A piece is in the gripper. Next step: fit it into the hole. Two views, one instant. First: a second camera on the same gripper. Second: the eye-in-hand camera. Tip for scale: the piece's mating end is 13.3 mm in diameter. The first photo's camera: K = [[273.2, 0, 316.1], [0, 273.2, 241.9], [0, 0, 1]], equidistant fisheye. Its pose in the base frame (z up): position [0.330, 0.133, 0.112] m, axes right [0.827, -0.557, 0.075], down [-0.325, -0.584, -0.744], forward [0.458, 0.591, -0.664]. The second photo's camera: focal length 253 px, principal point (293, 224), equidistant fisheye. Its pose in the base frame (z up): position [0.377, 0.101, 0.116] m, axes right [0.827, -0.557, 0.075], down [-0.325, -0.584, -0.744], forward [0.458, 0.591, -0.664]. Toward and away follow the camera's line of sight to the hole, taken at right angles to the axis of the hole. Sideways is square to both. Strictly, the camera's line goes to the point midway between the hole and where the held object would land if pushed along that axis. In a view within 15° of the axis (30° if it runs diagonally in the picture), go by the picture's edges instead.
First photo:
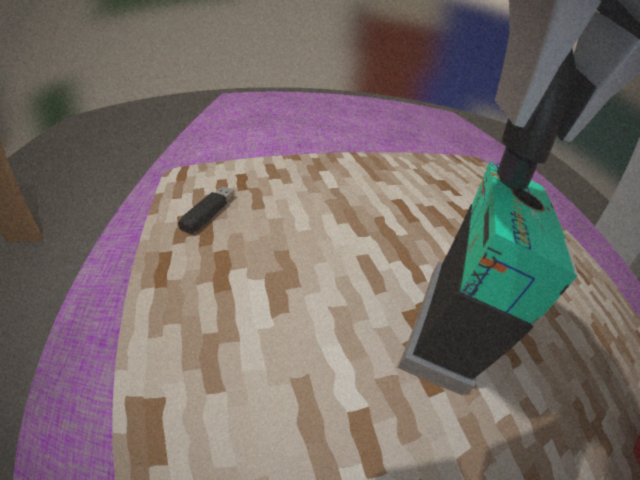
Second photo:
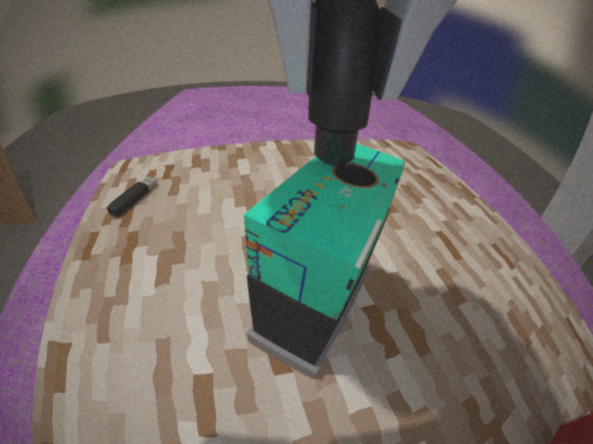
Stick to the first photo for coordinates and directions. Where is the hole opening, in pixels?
(528, 199)
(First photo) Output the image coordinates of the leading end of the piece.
(510, 183)
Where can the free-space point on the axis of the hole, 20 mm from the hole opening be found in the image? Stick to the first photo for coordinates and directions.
(550, 151)
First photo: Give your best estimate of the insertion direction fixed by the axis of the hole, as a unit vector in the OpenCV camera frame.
[-0.07, 0.74, 0.66]
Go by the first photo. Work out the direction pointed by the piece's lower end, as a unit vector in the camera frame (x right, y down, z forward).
[-0.01, 0.71, 0.70]
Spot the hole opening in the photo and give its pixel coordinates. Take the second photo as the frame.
(355, 174)
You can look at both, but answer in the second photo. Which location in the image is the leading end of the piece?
(333, 158)
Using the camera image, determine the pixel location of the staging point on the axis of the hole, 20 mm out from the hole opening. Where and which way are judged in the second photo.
(369, 115)
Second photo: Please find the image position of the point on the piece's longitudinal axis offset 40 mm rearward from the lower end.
(345, 33)
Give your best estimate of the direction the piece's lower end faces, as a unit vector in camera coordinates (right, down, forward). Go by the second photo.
[-0.01, 0.71, 0.70]
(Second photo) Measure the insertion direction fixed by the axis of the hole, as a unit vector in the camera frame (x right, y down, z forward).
[-0.07, 0.74, 0.66]
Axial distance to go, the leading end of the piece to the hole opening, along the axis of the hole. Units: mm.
2.1 mm
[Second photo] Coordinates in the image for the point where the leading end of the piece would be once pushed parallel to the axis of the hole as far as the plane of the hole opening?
(332, 164)
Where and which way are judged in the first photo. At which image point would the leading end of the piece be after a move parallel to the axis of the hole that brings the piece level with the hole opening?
(508, 187)
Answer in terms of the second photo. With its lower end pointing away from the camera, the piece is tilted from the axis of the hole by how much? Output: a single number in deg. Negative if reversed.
+4.0
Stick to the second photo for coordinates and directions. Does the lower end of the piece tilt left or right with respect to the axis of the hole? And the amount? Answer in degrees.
Right, 2.9°
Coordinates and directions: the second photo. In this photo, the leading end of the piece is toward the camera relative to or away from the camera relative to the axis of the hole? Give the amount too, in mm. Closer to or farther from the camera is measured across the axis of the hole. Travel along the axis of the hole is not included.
Away, 3.7 mm
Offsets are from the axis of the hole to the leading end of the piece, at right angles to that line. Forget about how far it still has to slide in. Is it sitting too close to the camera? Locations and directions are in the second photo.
No
